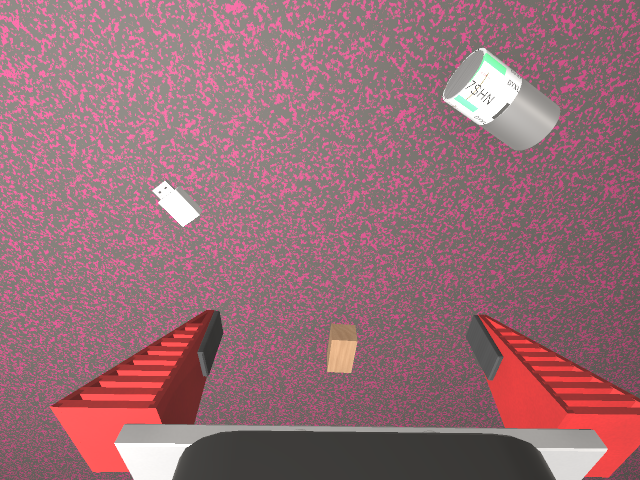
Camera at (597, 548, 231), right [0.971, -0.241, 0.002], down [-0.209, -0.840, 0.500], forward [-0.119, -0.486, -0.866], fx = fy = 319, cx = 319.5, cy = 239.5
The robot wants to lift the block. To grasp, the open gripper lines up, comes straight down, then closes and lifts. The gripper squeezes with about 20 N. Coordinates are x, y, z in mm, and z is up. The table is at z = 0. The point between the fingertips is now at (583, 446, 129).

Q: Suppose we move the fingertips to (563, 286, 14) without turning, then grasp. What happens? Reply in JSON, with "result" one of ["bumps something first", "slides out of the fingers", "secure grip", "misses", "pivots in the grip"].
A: {"result": "secure grip"}

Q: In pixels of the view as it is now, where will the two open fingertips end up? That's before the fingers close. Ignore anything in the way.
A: (295, 357) and (403, 359)
